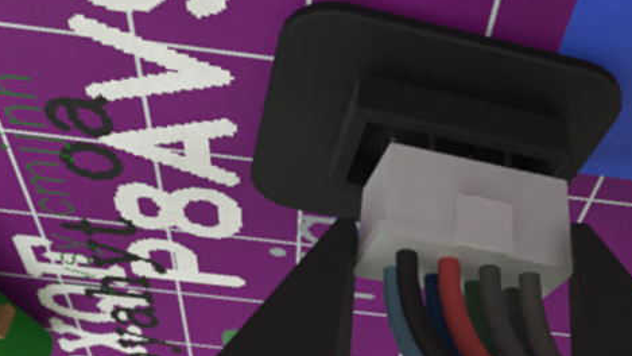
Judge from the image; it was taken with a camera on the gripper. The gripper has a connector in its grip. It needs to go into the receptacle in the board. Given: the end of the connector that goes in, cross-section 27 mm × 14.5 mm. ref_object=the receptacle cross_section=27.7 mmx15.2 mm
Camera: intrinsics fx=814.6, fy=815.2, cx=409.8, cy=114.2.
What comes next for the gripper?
Swing the connector's rear end 6.9° nearer to the camera, pivoting on its leading end. Twist it 3.0° anticlockwise, as seen from its rear end. Shift the connector 2.7 mm to the left and 0.9 mm nearer to the camera. Then slide it straight in.
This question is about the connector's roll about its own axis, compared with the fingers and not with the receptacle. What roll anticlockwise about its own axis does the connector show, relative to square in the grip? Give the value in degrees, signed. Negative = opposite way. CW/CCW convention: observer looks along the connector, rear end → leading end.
-20.7
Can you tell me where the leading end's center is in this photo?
(462, 183)
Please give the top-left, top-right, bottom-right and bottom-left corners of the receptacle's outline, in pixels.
(367, 121), (551, 161), (513, 216), (344, 182)
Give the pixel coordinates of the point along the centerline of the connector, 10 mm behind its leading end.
(461, 244)
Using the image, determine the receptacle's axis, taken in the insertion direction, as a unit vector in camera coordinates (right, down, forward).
[0.05, -0.75, 0.66]
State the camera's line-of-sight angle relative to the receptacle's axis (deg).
52.7°
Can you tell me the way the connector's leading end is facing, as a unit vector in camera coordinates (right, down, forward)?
[0.05, -0.82, 0.56]
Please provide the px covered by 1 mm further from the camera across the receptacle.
4.0
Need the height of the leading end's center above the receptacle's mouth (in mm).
1.4 mm
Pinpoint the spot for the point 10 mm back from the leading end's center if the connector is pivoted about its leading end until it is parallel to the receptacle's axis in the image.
(462, 240)
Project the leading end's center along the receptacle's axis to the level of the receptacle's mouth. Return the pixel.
(462, 176)
